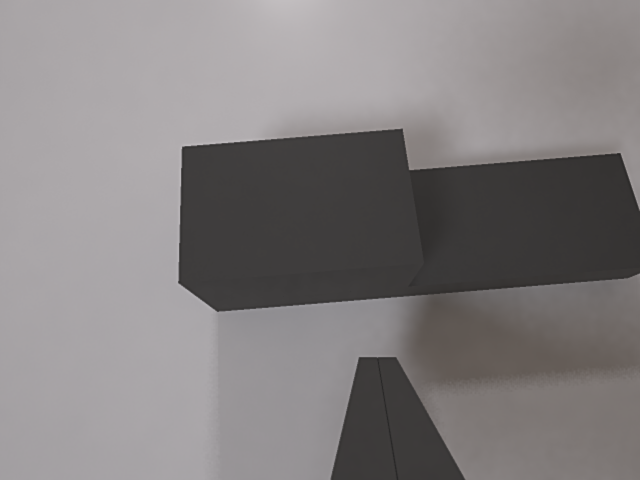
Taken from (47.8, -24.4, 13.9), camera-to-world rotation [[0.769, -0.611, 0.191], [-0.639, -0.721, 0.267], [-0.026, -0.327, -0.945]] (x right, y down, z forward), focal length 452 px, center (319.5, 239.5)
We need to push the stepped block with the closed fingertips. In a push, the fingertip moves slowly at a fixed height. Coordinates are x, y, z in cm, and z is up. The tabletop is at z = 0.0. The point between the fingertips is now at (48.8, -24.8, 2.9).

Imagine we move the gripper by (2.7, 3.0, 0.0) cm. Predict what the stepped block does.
It slides along with almost no turn.

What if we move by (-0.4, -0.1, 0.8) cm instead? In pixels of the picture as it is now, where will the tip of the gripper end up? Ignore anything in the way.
(367, 397)

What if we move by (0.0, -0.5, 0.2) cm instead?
(391, 400)

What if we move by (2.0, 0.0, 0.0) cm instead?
(436, 326)
